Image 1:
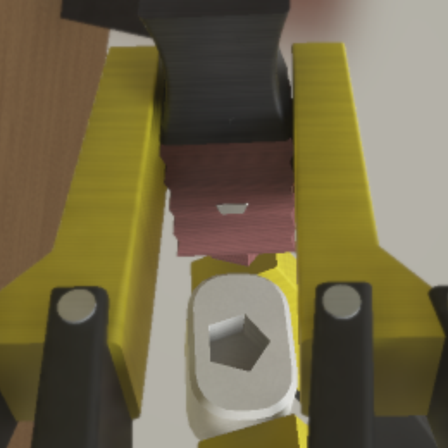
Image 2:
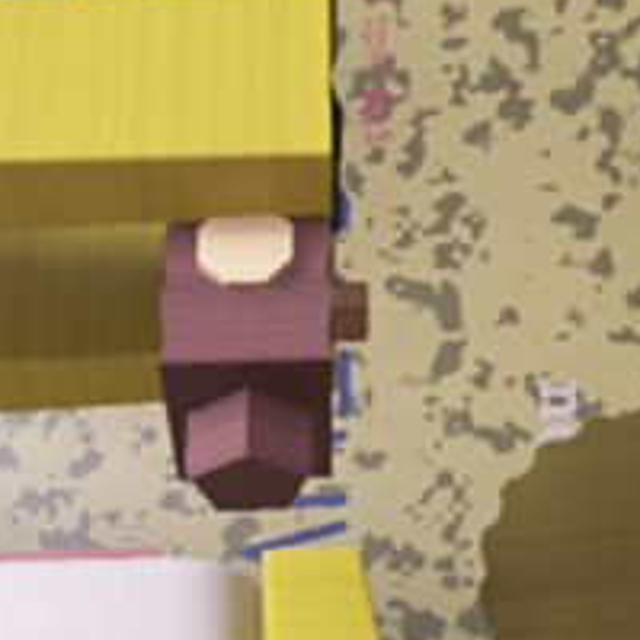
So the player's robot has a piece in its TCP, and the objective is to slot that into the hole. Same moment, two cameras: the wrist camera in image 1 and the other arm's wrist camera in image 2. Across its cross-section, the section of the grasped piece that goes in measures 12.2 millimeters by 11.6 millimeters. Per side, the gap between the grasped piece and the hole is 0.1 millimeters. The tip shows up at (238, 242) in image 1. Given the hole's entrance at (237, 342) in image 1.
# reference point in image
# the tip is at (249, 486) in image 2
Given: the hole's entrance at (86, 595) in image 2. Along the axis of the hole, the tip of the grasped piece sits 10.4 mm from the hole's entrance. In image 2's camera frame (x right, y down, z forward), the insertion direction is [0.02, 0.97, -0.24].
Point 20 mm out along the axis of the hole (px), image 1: (246, 285)
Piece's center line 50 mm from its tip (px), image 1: (221, 43)
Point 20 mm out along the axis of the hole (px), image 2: (85, 402)
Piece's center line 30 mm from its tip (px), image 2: (251, 232)
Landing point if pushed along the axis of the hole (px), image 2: (253, 589)
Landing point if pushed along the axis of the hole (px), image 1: (234, 272)
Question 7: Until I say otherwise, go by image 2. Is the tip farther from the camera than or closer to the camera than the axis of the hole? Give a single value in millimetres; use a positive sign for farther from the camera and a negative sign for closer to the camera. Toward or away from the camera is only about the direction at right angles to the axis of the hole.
-0.8
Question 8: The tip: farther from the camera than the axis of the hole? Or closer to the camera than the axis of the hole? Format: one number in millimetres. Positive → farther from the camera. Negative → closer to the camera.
-0.8
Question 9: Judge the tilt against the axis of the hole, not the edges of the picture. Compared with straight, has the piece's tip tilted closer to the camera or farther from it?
Closer to the camera.
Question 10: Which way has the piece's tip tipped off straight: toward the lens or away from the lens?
Toward the lens, by 7°.
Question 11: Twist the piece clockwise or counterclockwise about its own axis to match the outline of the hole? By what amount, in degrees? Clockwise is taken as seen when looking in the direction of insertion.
Counterclockwise, 4 degrees
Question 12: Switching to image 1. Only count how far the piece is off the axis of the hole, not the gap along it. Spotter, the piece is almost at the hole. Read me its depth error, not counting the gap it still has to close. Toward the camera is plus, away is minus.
-15.7 mm
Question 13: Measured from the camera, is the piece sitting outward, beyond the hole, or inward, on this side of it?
Outward
